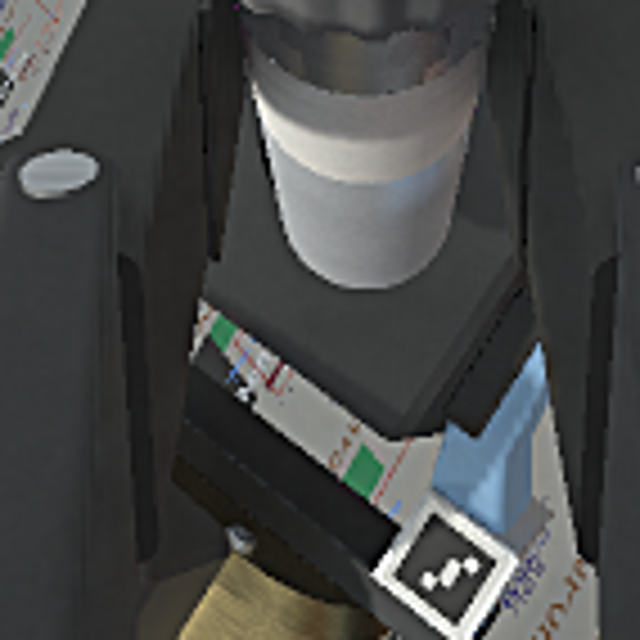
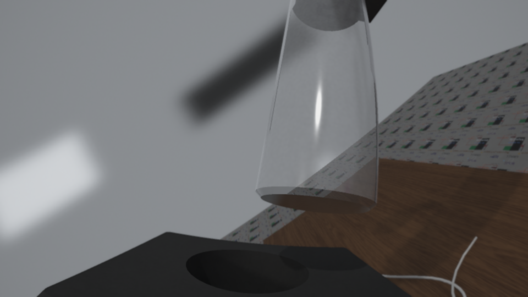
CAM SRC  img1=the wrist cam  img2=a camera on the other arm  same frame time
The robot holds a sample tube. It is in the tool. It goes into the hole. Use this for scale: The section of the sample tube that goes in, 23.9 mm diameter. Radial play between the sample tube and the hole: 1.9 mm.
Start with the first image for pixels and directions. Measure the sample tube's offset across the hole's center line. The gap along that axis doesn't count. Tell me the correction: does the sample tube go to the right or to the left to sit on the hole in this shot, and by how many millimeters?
To the left, 6.0 millimeters
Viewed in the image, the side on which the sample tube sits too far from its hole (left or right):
Right
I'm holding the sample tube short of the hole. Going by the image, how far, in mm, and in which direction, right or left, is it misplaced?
6.0 mm, right
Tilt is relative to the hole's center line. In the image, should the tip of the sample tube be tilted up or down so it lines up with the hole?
up
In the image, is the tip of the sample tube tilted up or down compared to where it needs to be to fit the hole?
down
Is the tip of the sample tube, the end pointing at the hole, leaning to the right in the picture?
No
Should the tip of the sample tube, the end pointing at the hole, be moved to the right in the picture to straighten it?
Yes
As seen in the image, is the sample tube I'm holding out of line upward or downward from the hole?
downward
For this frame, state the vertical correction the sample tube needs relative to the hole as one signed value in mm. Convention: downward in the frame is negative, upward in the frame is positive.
+12.6 mm
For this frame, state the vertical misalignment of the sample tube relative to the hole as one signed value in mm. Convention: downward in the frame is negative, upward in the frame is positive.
-12.6 mm
